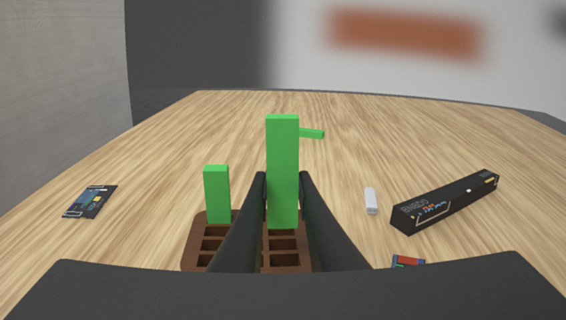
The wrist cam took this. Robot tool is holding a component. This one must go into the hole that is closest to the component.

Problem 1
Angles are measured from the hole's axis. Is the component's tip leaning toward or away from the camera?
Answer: It's leaning toward the camera.
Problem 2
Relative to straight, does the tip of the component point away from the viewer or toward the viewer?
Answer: toward
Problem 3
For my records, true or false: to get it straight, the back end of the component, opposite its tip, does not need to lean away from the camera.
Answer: True
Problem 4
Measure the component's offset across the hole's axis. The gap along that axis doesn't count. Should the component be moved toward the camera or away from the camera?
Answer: toward the camera
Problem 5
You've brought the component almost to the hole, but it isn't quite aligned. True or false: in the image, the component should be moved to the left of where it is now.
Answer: False
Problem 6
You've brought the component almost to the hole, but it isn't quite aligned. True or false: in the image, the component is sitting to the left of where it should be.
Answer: True
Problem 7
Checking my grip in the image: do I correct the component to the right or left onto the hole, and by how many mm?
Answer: Right, 1.8 mm
